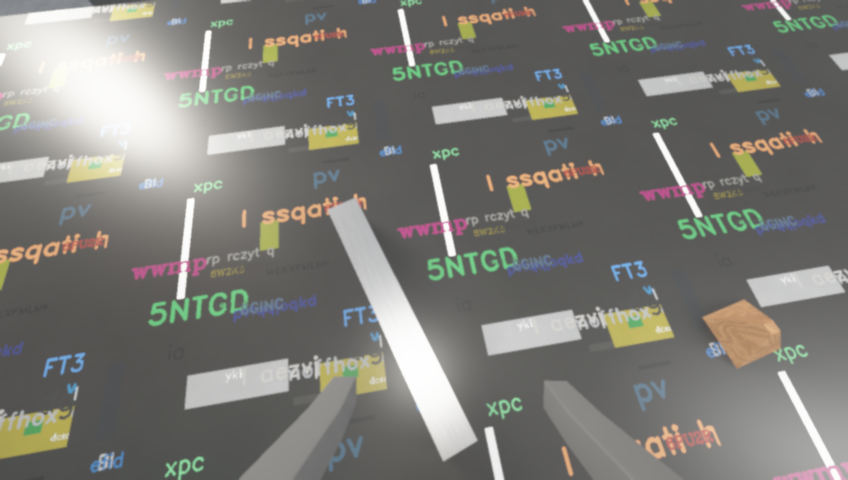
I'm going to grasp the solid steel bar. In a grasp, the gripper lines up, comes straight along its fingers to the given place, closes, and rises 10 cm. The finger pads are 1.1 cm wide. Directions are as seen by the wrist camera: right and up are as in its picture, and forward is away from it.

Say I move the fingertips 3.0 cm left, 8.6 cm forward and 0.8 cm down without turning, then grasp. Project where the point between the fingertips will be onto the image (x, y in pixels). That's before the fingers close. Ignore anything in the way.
(392, 346)

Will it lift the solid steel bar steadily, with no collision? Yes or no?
No
